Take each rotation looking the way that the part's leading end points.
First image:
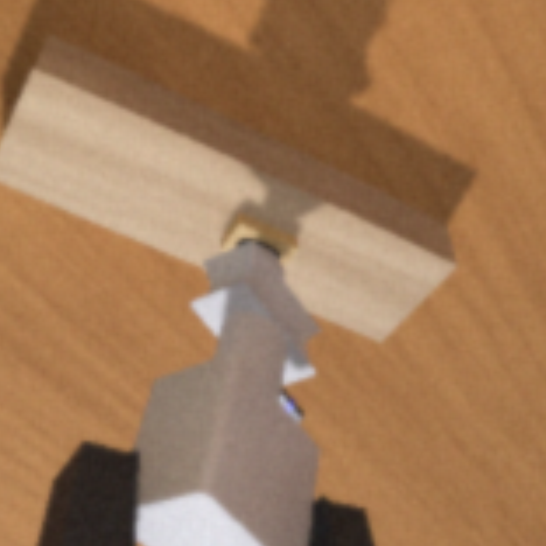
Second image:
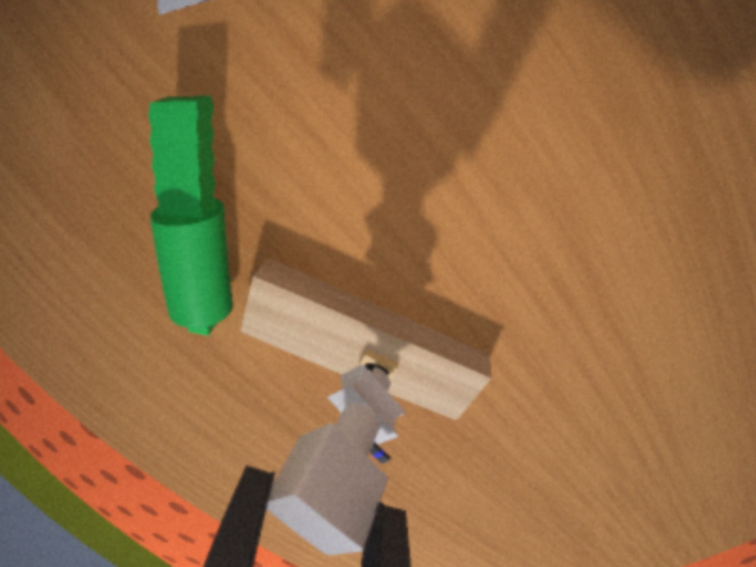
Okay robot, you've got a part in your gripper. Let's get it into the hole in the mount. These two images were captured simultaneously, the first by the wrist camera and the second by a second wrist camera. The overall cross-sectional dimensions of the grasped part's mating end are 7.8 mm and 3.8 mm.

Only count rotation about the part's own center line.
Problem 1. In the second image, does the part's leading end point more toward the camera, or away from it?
Away
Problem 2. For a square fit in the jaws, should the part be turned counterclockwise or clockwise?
Counterclockwise
